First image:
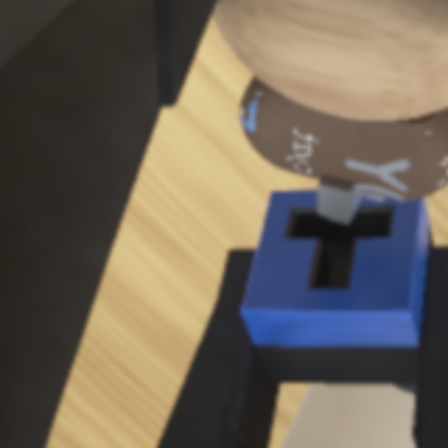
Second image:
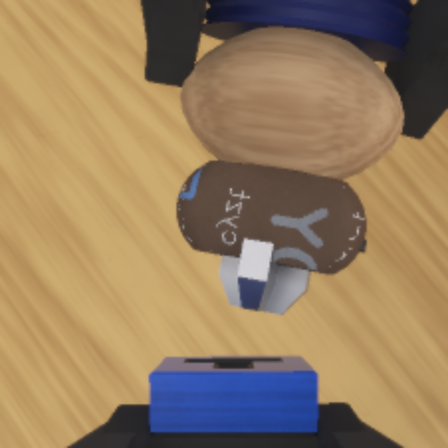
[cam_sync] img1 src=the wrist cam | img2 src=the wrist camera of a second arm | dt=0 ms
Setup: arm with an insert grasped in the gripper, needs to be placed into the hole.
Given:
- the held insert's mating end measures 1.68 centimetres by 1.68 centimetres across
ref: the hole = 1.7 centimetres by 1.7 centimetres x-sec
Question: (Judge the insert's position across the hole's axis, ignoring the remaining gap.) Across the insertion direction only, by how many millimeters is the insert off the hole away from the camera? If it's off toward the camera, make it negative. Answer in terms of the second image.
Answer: +2 mm
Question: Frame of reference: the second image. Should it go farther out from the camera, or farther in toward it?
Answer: Farther in toward the camera, 2 mm.
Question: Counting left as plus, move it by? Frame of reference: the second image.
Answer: 4 mm
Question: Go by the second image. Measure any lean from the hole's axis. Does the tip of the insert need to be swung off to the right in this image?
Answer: Yes.
